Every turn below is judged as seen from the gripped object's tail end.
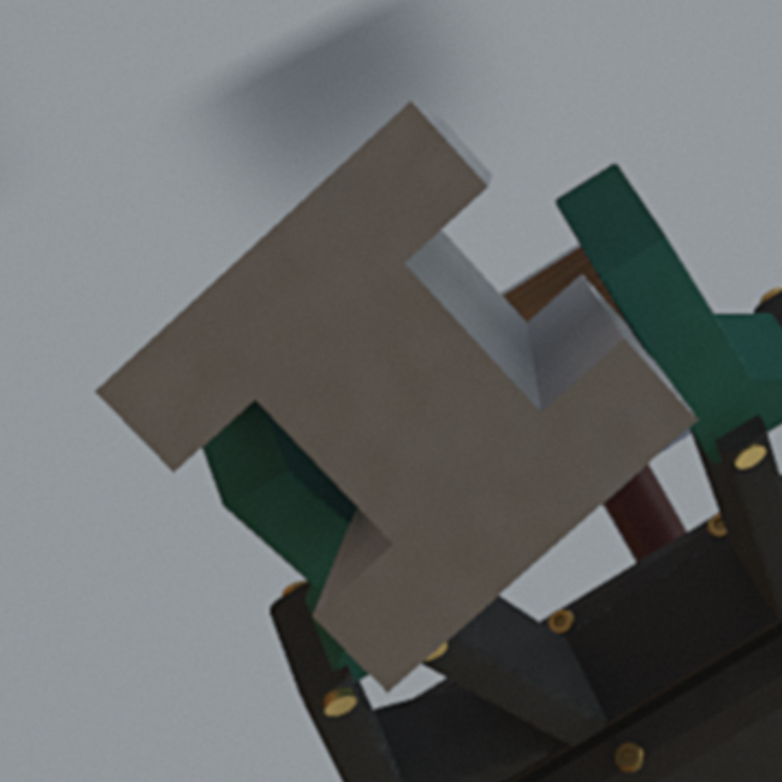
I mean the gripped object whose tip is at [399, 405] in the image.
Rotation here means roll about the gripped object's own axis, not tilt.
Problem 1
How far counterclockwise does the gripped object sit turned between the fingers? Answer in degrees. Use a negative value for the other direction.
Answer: -10.2

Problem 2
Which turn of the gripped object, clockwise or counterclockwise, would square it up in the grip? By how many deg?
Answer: 10.2 deg counterclockwise

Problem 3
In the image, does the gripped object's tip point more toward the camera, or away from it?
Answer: Toward
